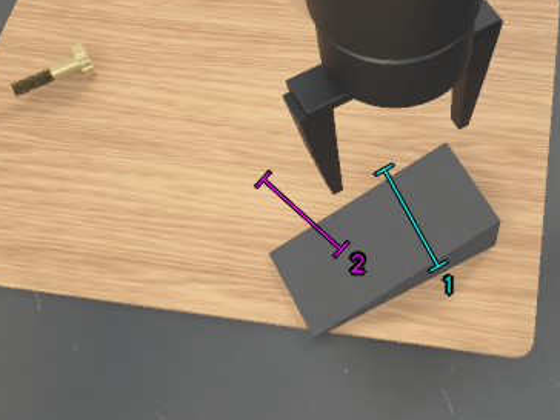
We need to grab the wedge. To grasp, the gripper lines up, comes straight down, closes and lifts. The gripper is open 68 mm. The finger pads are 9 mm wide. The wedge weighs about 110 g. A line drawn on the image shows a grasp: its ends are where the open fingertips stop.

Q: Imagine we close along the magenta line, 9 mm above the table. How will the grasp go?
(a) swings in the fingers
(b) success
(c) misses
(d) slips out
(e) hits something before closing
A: e
